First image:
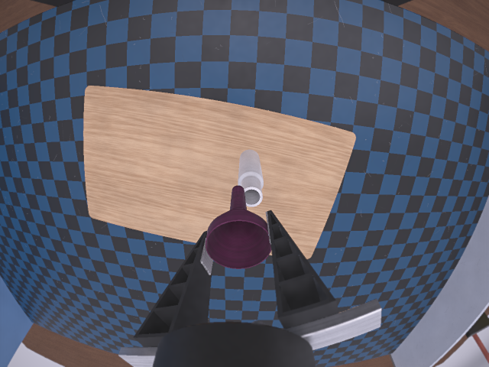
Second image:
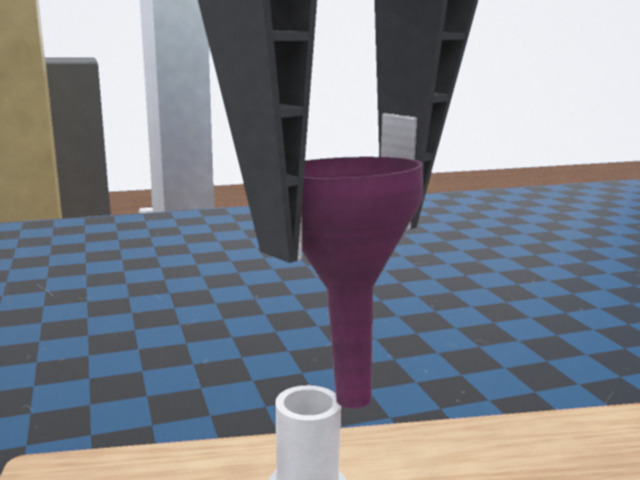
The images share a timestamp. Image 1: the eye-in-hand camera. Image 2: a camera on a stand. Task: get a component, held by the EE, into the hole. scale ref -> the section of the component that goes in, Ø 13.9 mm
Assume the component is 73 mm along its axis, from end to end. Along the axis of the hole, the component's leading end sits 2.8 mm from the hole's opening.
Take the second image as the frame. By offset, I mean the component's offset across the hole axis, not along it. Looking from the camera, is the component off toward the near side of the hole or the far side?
Near side
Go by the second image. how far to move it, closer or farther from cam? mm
farther, 2.5 mm
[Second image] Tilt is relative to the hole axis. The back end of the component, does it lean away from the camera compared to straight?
Yes
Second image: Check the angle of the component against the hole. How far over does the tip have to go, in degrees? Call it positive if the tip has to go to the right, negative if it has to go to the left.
-4°
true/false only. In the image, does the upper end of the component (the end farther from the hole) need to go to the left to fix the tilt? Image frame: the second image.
false
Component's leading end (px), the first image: [238, 190]
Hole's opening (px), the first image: [251, 197]
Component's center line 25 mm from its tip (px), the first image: [238, 206]
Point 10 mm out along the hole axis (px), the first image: [251, 202]
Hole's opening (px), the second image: [308, 402]
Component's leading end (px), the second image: [353, 399]
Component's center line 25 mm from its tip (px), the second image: [351, 324]
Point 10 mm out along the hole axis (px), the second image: [308, 373]
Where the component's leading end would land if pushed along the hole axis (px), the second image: [353, 407]
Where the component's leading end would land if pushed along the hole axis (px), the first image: [238, 189]
